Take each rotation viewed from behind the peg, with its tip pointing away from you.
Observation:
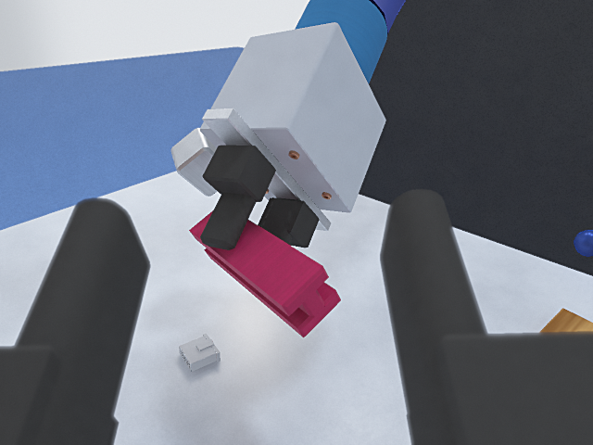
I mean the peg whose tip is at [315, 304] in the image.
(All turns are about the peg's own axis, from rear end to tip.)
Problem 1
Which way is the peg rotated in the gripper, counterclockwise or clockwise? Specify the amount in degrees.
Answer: Counterclockwise, 13.8 degrees
